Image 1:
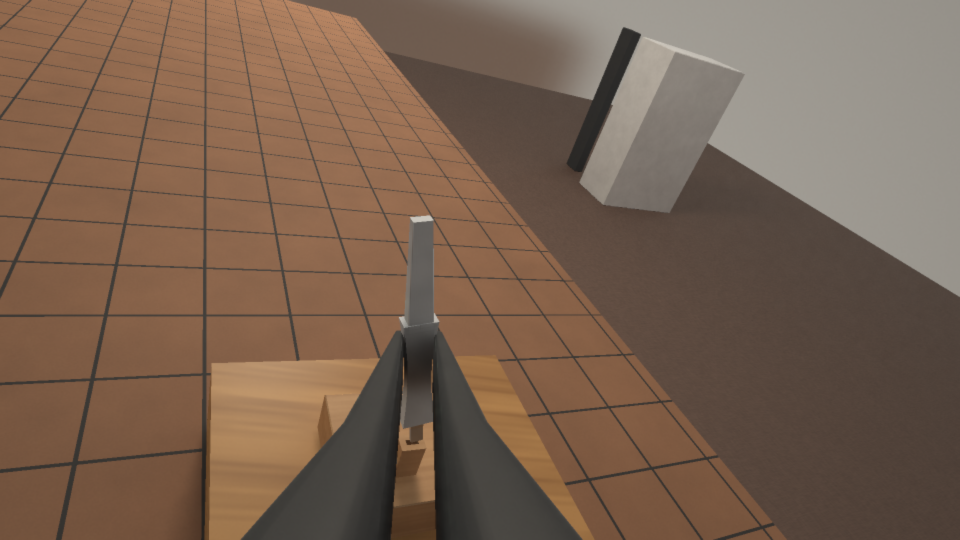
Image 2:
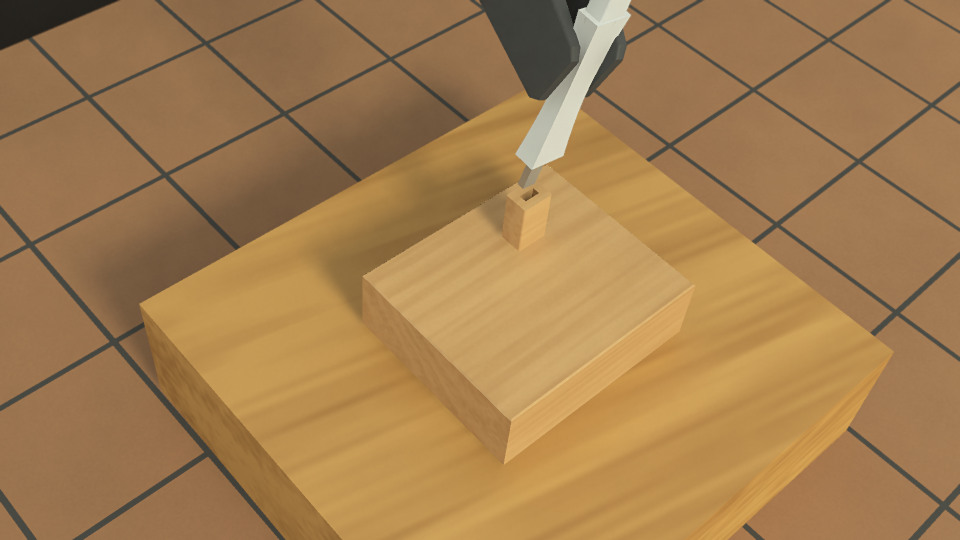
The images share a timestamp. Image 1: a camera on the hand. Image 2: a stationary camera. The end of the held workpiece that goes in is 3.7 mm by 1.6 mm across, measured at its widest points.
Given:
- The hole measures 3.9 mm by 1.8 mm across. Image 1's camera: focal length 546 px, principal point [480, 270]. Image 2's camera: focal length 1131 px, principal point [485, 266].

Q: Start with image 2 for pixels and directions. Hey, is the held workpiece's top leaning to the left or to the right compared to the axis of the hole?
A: Right
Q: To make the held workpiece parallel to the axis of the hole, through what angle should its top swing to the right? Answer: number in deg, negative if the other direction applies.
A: -12
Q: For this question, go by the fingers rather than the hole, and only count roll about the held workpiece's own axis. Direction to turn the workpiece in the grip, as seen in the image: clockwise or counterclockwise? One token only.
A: clockwise
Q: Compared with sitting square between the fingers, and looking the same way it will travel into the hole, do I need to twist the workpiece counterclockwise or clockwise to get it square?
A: clockwise
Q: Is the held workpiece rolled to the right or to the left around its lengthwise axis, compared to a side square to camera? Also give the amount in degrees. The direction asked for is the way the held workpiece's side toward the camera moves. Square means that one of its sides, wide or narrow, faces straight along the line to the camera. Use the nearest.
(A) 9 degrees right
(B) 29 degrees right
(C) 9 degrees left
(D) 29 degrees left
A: D
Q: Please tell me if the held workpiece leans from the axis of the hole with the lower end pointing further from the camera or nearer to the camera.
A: Nearer
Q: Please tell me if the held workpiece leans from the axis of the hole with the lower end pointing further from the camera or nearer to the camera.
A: Nearer
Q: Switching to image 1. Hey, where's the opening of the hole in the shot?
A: [412, 442]
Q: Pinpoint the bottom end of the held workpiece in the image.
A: [416, 439]
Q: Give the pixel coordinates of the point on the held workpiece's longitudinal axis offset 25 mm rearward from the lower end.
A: [417, 375]
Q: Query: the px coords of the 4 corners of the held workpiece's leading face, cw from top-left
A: [409, 438], [421, 436], [422, 439], [410, 442]
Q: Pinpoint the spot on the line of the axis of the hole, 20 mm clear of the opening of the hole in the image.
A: [428, 396]
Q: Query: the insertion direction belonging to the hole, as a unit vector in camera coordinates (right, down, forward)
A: [-0.30, 0.81, 0.50]
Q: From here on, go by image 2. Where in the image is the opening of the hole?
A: [529, 194]
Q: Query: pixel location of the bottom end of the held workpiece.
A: [526, 183]
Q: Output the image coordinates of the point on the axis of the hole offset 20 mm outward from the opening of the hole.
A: [540, 124]
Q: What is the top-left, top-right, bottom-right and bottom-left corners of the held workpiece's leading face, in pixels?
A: [517, 184], [529, 178], [534, 183], [522, 189]
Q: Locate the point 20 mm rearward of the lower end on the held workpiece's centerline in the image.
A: [559, 112]
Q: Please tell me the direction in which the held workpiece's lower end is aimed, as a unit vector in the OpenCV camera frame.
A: [-0.30, 0.65, 0.70]
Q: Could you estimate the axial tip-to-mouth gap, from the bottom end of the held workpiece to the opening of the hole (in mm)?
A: 2.5
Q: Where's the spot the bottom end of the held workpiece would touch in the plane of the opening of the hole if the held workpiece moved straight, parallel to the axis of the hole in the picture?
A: [524, 192]
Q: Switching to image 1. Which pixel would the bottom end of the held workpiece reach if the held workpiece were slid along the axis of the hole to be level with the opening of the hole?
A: [414, 444]
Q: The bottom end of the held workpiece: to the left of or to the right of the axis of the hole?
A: Right
